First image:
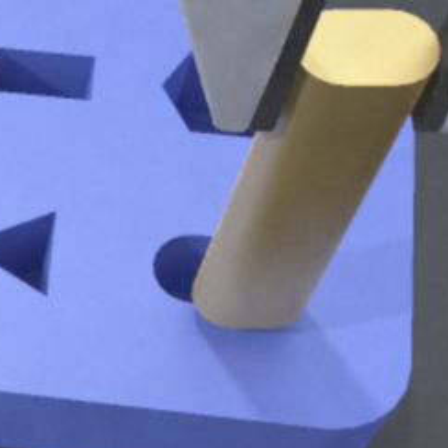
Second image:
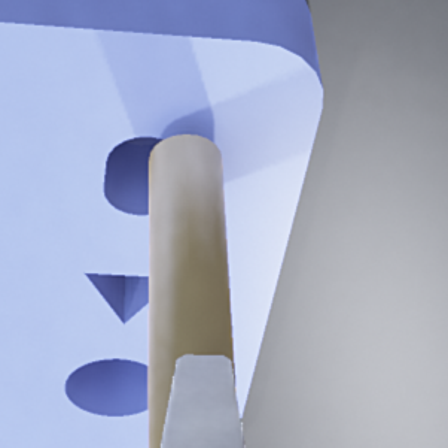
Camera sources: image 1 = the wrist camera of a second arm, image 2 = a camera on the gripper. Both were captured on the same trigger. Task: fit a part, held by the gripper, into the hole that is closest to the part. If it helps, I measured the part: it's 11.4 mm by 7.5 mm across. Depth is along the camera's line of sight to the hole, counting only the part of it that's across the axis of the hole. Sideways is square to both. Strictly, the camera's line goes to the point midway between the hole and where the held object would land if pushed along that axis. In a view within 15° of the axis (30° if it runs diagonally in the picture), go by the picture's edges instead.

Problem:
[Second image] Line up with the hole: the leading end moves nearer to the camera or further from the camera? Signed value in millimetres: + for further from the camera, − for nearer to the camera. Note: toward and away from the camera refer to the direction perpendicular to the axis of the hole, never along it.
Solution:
+2.9
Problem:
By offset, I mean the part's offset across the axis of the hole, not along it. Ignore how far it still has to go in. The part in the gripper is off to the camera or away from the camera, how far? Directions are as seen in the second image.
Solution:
To the camera, 2.9 mm.
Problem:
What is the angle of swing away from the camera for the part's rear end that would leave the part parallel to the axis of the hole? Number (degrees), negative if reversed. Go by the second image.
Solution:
0
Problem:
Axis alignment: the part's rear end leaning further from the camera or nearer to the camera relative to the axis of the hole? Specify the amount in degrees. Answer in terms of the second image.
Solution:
0°
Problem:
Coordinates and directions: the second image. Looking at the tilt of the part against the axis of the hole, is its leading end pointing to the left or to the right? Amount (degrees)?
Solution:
0°
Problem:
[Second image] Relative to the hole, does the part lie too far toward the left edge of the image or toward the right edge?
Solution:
It lies too far toward the right edge.
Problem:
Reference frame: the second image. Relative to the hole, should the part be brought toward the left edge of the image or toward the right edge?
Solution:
It should be brought toward the left edge.
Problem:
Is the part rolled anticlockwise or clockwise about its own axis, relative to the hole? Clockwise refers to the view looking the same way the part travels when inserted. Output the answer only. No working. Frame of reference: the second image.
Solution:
anticlockwise
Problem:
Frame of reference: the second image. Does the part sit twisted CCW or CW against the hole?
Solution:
It sits twisted 7° CCW.
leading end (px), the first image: (249, 295)
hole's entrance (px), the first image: (212, 270)
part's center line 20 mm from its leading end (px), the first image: (307, 172)
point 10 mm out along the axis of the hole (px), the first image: (237, 212)
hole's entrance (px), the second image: (144, 177)
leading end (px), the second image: (185, 173)
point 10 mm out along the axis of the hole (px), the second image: (143, 251)
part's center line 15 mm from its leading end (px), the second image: (189, 291)
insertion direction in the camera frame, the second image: [-0.03, -0.64, 0.77]
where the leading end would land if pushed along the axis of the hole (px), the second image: (185, 158)
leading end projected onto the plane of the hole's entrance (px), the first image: (243, 307)
